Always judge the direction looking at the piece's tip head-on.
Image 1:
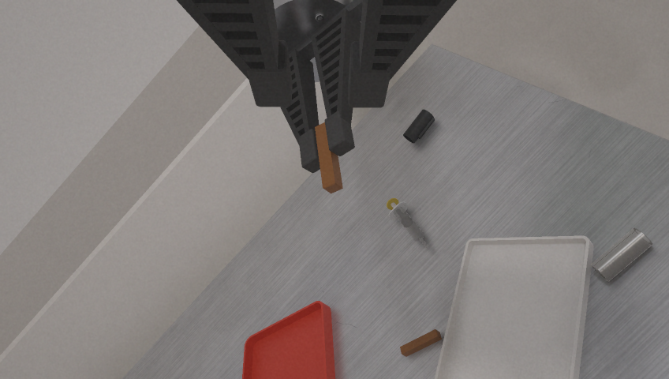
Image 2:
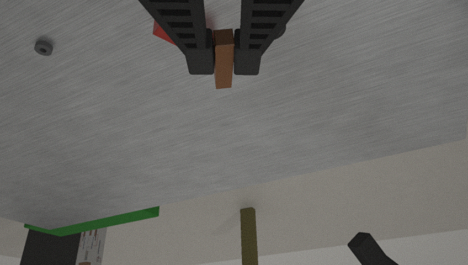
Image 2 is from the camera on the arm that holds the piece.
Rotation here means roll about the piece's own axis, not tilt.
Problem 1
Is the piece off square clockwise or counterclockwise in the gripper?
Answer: clockwise
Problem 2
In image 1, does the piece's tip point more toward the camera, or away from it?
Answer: toward
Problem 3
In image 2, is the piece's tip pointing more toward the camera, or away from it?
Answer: away
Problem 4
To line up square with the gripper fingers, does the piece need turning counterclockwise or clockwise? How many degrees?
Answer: counterclockwise, 7.5°
